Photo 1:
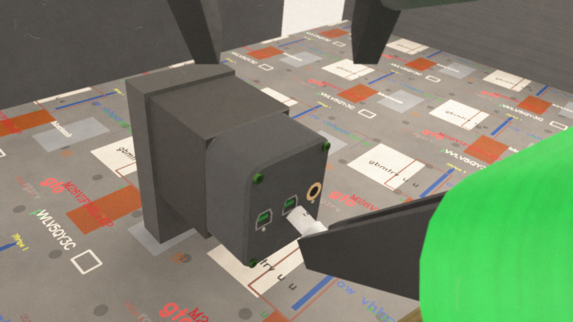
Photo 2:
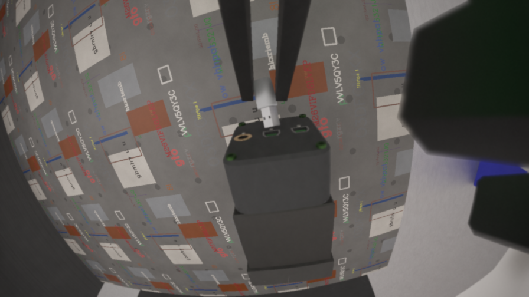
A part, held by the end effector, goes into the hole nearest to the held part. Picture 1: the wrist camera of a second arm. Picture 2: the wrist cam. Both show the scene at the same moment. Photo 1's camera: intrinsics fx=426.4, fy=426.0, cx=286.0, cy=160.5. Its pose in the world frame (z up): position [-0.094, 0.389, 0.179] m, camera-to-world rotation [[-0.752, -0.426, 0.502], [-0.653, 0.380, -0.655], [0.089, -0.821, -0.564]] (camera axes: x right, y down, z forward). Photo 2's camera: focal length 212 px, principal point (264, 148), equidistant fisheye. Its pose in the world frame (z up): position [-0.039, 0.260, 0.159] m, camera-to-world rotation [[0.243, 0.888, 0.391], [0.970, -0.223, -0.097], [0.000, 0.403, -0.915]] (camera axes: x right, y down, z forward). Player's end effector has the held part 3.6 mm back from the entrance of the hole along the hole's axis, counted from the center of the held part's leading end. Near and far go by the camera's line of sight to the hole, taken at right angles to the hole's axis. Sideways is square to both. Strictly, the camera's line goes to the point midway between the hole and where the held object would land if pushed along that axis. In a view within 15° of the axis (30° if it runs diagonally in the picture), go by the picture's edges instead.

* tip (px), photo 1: (293, 211)
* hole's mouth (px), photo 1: (290, 204)
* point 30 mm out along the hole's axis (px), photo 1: (334, 237)
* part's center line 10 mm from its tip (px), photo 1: (307, 225)
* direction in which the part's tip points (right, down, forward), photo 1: [-0.67, -0.68, 0.30]
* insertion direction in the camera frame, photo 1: [-0.68, -0.46, 0.57]
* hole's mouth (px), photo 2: (271, 133)
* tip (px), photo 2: (271, 126)
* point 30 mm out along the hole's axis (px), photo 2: (264, 83)
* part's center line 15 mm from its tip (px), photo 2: (266, 102)
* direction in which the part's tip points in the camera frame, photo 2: [0.21, 0.98, 0.07]
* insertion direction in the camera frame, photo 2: [0.14, 0.91, 0.40]
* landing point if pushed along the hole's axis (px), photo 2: (272, 132)
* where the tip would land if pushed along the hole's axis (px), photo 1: (288, 207)
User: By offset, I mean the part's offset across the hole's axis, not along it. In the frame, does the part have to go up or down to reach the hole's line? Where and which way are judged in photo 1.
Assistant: It has to go up in the frame.
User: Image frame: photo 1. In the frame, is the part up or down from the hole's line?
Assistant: It's down from the line in the frame.
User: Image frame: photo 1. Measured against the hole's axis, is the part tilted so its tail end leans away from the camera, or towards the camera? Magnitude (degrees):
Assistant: 17° away
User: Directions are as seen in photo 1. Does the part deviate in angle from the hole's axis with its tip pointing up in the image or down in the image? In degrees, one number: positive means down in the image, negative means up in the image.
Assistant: -9
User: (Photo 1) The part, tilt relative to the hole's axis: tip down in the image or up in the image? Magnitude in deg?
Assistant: 9° up
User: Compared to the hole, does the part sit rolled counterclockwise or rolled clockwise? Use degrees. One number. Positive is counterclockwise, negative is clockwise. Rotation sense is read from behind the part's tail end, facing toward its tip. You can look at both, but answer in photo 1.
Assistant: -26
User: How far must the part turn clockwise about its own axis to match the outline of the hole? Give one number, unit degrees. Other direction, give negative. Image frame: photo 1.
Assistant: -26
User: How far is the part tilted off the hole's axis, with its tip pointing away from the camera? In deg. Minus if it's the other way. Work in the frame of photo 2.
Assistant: -19
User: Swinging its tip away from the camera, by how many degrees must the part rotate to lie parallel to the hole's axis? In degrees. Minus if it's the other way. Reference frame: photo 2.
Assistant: 19
